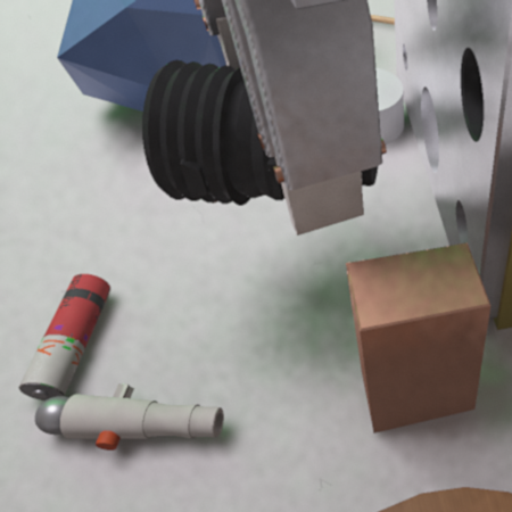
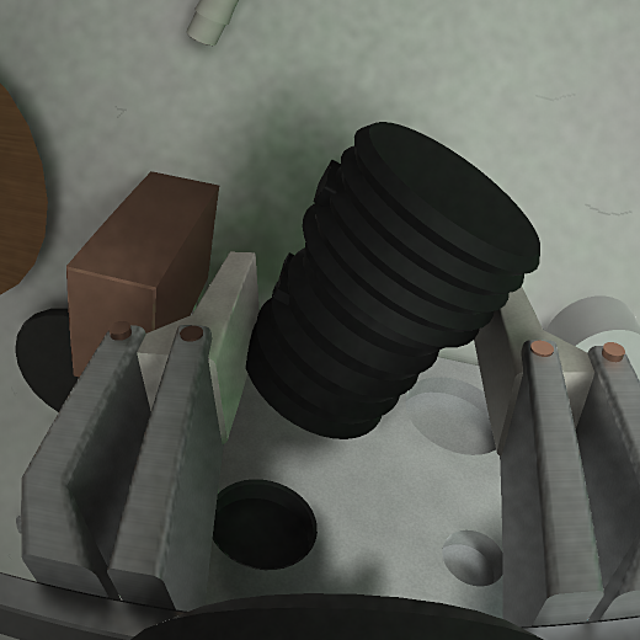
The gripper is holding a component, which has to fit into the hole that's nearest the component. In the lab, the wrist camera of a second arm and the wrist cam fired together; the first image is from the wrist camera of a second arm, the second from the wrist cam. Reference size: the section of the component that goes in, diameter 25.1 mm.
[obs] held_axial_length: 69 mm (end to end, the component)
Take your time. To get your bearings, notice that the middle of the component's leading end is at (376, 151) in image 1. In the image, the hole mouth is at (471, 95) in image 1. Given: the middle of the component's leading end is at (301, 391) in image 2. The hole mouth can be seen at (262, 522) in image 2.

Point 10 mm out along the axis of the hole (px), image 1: (442, 98)
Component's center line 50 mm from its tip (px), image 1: (230, 136)
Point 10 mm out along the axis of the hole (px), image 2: (268, 502)
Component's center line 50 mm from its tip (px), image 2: (407, 251)
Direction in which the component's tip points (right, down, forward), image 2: [-0.51, 0.71, 0.49]
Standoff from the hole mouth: 32.6 mm
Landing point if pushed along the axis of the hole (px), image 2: (280, 468)
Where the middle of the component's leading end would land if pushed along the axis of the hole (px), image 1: (466, 141)

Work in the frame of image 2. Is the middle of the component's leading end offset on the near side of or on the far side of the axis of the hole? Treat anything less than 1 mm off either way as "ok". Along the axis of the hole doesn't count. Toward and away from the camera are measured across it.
Far side

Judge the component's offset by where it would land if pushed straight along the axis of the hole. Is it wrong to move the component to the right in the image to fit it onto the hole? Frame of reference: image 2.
Yes

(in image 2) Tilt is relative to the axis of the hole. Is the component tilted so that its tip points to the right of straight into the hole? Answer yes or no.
no

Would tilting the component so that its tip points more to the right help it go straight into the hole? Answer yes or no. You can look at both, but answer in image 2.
yes

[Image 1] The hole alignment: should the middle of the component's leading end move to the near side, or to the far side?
Near side

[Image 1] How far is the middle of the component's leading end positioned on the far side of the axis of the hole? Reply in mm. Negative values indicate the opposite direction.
14.7
